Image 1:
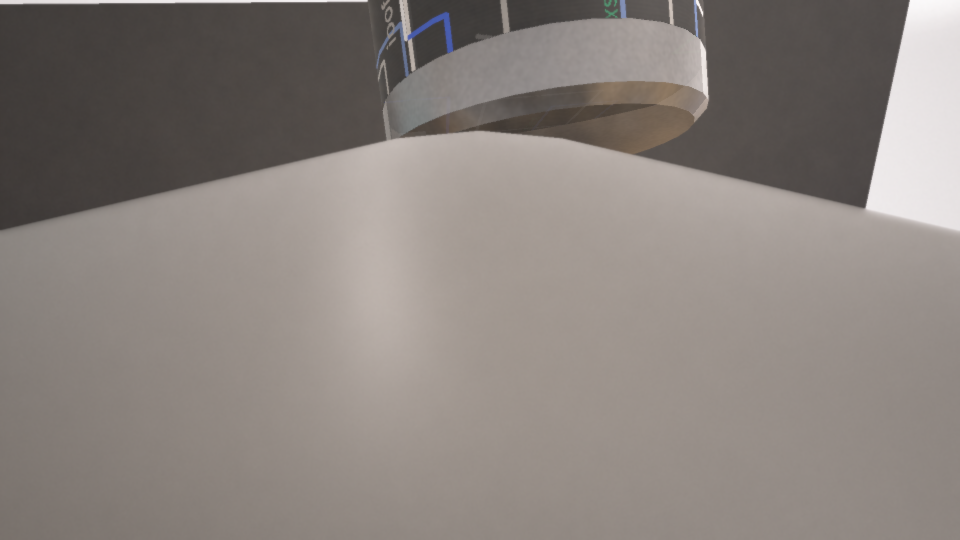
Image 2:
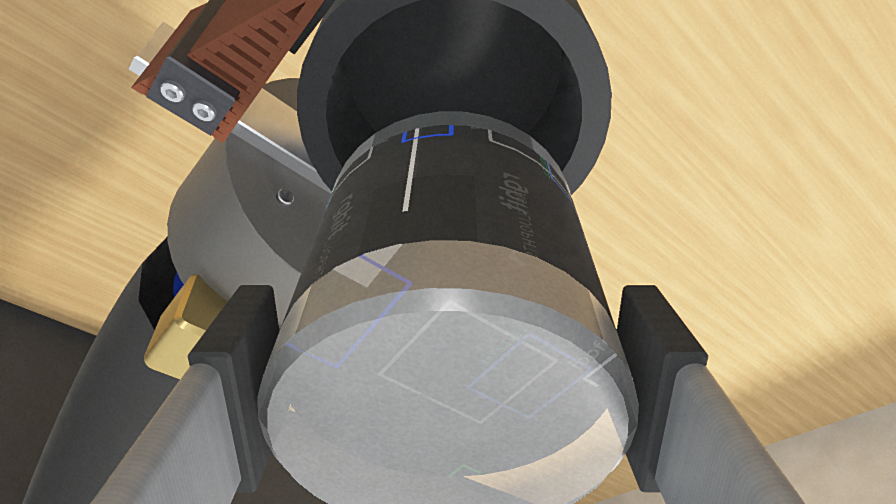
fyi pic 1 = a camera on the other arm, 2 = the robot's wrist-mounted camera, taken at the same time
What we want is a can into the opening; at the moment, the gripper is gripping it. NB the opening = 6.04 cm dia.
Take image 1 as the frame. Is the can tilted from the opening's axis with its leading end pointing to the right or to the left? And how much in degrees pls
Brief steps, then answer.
Leading end at (537, 154)
20 mm back along its center line: (527, 52)
If it were straight, that would be at (538, 47)
The difference has a component of 10.0 px to the left
At about 5.15 px/mm, that's 10.0 / 5.15 = 1.9 mm
Its rear end leans asin(1.9 / 20) = 5° that way, so its leading end points to the right
Answer: 5° right

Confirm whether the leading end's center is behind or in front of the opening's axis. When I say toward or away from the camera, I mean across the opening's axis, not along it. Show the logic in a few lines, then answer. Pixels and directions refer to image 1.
Image 1: leading end at (537, 154), opening at (477, 210)
Image 2: leading end at (451, 222), opening at (454, 129)
Let g be the gap along the axis, d the offset away from image 1's camera, and s the offset to the right in image 1
s ≈ 13.6 mm
In image 1 it looks 10.8 mm out along the axis: 1.0 g + 0.01 d = 10.8
In image 2 it looks -1.1 mm across the axis (right is positive): 0.73 d + 0.68 s = -1.1
Solving: g = 10.9 mm, d = -14.2 mm
Answer: In front

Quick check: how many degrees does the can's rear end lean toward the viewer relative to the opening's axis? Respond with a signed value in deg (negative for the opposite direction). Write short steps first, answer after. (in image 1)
If it were straight, the can would be seen about 97° from end-on
It's seen about 101° from end-on
Its rear end leans 101 - 97 = 4° away from the viewer, so its leading end points toward the viewer
Answer: -4
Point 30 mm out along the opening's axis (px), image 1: (474, 81)
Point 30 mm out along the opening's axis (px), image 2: (455, 207)
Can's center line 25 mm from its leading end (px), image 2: (449, 286)
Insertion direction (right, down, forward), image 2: [0.00, -0.68, 0.73]
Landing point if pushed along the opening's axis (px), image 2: (450, 195)
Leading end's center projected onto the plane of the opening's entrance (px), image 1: (537, 209)

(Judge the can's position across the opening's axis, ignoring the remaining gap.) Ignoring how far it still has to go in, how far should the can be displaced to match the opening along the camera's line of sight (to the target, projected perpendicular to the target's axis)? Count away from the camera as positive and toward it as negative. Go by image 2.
-19.7 mm

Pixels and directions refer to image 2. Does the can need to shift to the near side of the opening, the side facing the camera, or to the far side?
near

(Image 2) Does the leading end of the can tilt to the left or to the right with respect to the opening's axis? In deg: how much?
1° right
